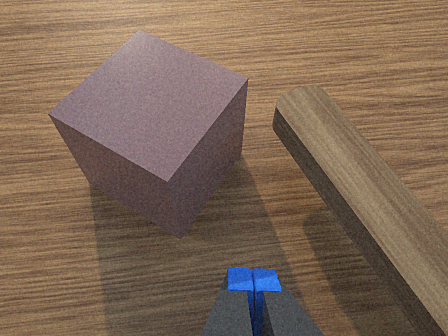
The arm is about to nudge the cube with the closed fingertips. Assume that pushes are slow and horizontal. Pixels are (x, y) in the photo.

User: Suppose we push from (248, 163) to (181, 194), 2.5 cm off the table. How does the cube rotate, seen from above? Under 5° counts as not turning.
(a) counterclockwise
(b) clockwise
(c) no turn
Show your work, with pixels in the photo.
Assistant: In the photo, it goes mostly left.
The center of mass is at (160, 136).
The push's line passes below the center of mass.
Pushing left, below the center of mass, turns it clockwise.
Answer: b
